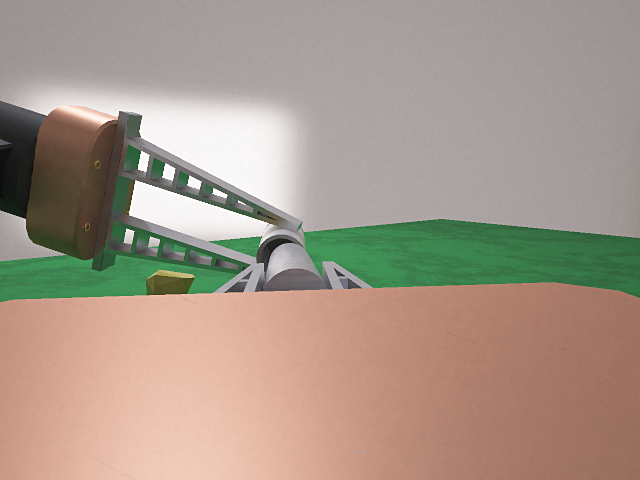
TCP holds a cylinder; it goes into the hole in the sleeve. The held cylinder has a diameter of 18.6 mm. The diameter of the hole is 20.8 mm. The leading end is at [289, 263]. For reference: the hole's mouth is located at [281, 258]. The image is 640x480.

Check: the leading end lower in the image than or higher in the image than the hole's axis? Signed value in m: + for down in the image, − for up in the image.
-0.0027

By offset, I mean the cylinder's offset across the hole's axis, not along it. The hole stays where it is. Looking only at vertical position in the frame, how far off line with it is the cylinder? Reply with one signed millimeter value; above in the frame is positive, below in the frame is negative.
+2.7 mm

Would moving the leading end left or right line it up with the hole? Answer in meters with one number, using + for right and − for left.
-0.0043

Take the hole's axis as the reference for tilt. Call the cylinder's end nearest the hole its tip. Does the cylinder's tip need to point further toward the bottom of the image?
No

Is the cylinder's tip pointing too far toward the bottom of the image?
Yes
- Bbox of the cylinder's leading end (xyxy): [269, 243, 310, 283]
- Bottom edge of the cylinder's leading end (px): [290, 283]
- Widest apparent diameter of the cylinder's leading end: 41 px
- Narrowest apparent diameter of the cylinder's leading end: 40 px
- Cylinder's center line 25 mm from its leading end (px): [290, 271]
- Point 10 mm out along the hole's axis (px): [280, 264]
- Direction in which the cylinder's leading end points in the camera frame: [-0.09, -0.06, 0.99]
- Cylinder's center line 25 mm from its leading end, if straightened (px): [288, 280]
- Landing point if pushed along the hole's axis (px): [290, 253]
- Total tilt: 8.9°
